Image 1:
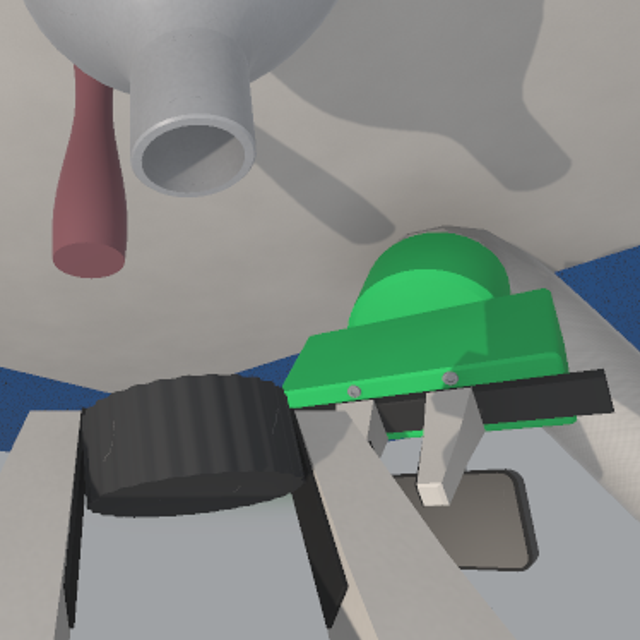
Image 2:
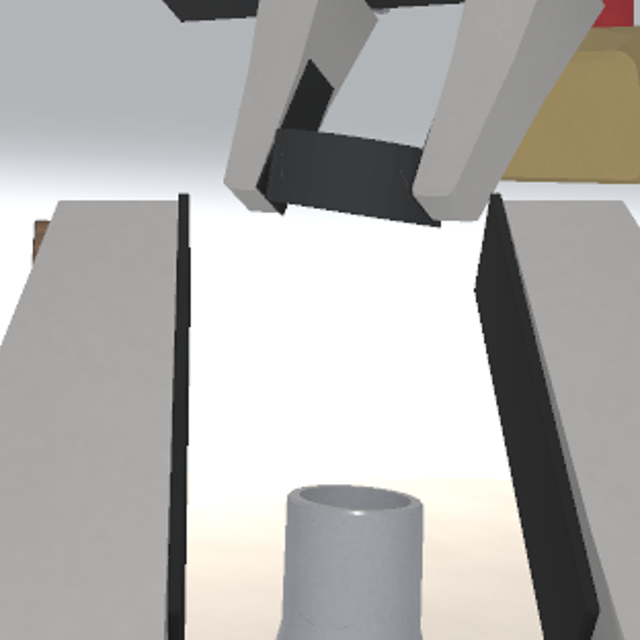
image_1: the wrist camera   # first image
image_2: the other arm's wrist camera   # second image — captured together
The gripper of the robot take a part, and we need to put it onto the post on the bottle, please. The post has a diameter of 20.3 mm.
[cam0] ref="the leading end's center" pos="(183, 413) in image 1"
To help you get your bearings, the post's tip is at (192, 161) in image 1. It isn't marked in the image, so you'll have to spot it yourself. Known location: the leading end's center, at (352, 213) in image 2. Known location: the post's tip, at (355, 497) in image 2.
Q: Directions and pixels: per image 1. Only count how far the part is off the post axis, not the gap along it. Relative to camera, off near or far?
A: Near

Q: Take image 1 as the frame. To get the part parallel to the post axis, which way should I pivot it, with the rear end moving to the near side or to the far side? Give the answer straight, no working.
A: far side

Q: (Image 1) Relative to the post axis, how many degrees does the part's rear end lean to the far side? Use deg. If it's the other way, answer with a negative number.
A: -3

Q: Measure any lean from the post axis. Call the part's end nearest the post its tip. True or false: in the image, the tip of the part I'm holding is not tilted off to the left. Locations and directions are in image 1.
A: False

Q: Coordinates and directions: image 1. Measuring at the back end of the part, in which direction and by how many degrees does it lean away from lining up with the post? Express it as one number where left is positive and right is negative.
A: -6°
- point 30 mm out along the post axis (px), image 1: (200, 332)
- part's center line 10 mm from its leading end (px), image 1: (193, 488)
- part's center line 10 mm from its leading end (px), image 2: (361, 150)
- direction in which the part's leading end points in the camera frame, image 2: [-0.16, 0.98, -0.13]
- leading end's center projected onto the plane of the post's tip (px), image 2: (342, 493)
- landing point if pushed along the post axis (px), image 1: (175, 157)
